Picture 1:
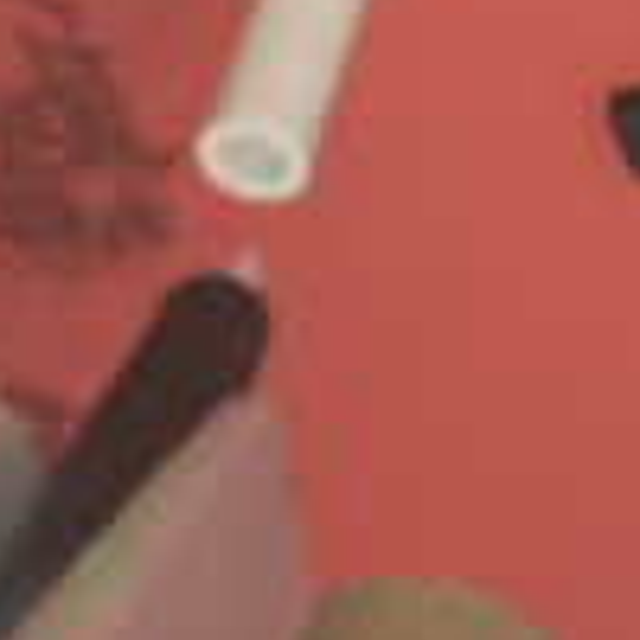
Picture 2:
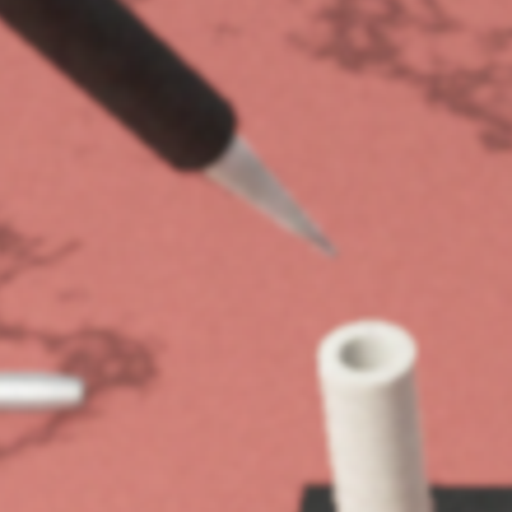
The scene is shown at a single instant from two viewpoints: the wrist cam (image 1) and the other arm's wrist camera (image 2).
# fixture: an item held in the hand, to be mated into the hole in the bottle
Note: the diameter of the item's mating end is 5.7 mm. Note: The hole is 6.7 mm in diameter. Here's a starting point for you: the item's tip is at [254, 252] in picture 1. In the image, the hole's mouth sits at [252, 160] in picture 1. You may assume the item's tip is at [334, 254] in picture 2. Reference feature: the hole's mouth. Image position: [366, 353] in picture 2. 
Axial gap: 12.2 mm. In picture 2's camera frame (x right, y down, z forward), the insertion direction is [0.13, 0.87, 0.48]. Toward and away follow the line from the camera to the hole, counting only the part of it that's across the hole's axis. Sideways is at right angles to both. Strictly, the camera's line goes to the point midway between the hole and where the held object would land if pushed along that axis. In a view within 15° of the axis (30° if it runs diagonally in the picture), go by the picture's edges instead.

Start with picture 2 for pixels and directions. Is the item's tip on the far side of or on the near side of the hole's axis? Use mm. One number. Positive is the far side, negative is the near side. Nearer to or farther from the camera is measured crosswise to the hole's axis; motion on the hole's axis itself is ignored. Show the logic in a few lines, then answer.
Picture 2: tip at [334, 254], hole at [366, 353]
Picture 1: tip at [254, 252], hole at [252, 160]
Let g be the gap along the axis, d the offset away from picture 2's camera, and s the offset to the right in picture 2
s ≈ -2.2 mm
In picture 2 it looks 10.7 mm out along the axis: 0.78 g + 0.63 d = 10.7
In picture 1 it looks 2.9 mm across the axis (right is positive): 0.78 d - 0.62 s = 2.9
Solving: g = 12.1 mm, d = 2.0 mm
So: +2.0
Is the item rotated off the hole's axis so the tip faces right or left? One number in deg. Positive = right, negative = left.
+24
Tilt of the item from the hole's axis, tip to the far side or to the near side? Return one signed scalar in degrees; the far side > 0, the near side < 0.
+24
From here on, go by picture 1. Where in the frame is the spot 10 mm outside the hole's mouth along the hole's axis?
[228, 229]
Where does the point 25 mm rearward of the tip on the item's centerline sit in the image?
[222, 312]
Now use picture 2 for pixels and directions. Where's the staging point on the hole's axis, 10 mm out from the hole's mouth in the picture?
[358, 279]
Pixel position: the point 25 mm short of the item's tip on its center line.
[221, 153]
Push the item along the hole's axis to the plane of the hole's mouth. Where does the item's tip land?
[345, 344]
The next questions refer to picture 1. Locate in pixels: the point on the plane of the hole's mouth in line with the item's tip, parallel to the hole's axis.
[283, 168]
